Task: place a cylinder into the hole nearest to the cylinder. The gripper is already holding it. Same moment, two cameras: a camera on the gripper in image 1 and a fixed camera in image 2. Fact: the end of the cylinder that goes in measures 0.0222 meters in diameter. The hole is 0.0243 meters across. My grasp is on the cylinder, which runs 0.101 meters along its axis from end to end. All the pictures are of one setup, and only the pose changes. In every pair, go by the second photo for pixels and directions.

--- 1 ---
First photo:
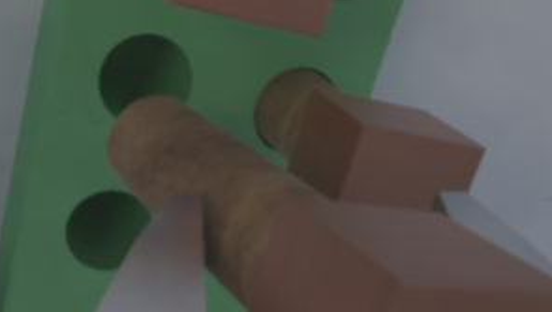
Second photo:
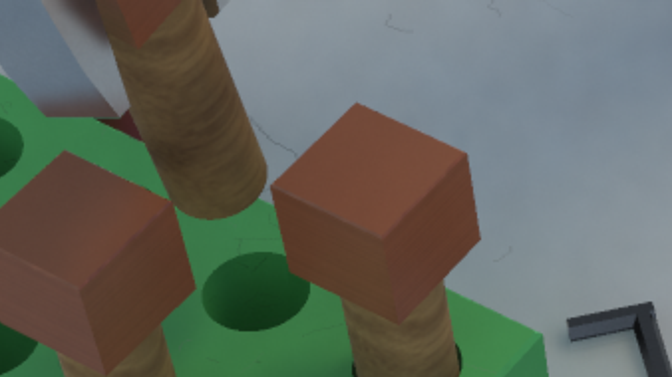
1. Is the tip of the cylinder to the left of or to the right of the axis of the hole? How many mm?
left, 2.0 mm
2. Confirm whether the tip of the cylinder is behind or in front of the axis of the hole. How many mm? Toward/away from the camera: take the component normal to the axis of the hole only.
behind, 6.6 mm
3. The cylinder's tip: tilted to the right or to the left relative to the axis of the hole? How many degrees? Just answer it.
right, 5 degrees
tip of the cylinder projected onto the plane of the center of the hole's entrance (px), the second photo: [241, 272]
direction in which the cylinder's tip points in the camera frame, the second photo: [0.03, 0.46, 0.89]

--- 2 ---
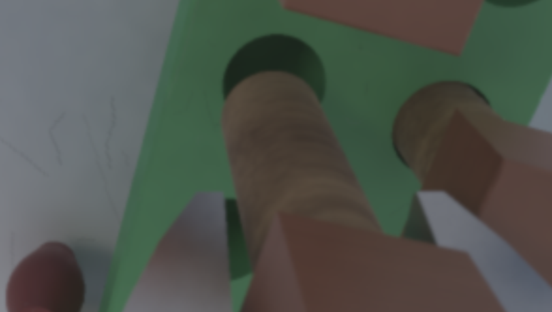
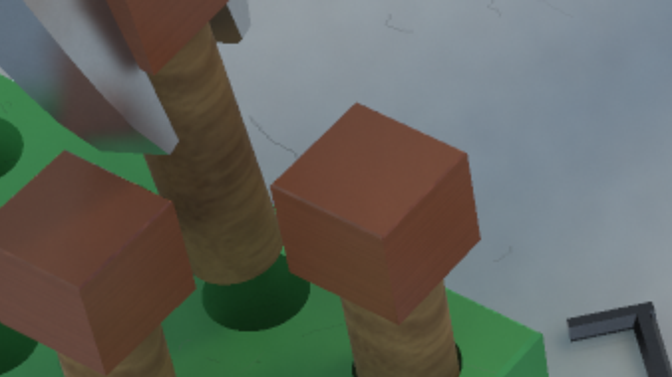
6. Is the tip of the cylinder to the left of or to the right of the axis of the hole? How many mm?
left, 2.2 mm
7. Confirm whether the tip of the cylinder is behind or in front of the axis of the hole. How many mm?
behind, 3.8 mm
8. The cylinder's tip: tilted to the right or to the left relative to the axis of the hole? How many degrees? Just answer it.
right, 4 degrees
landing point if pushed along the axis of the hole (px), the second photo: [243, 281]
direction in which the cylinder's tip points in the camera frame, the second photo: [0.06, 0.59, 0.80]
